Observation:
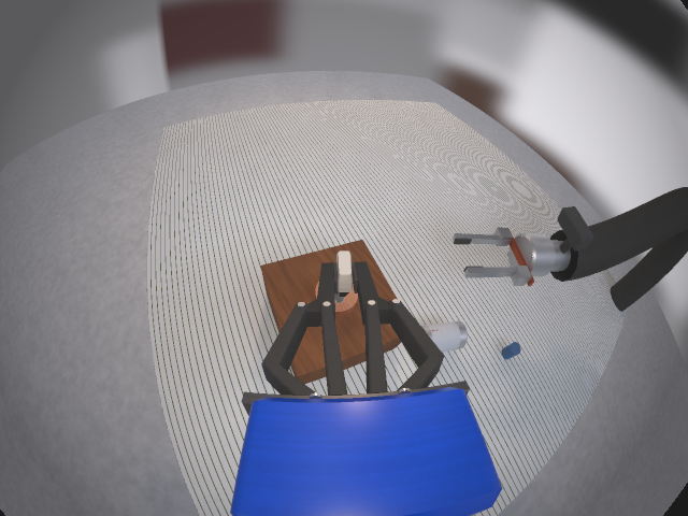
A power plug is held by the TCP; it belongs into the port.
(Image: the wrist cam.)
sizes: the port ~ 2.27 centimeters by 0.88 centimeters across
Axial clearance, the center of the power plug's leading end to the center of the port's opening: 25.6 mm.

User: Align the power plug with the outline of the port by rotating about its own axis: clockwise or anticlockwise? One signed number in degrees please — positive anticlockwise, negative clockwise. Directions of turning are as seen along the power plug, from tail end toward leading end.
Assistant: 22

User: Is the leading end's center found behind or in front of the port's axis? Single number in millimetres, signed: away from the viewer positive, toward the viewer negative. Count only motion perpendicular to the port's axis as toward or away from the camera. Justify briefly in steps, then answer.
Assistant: Leading end at (343,285), port at (336,292)
Gap along the axis ≈ 25.6 mm
Pushed straight in, it lands at (339,298)
Its miss has a component of 5.9 px toward the viewer
Scale that way ≈ 0.92 px/mm
Offset = 5.9 / 0.92 = 6.4 mm
Final answer: -6.4

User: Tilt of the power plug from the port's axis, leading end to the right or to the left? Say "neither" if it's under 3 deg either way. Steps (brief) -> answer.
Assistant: Leading end at (343,285)
30 mm back along its center line: (344,264)
If it were straight, that would be at (349,266)
The difference has a component of 5.2 px to the left
At about 1.3 px/mm, that's 5.2 / 1.3 = 4.0 mm
Its tail end leans asin(4.0 / 30) = 8° that way, so its leading end points to the right
Final answer: right
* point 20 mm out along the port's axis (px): (339,281)
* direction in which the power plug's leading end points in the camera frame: [0.01, 0.66, 0.75]
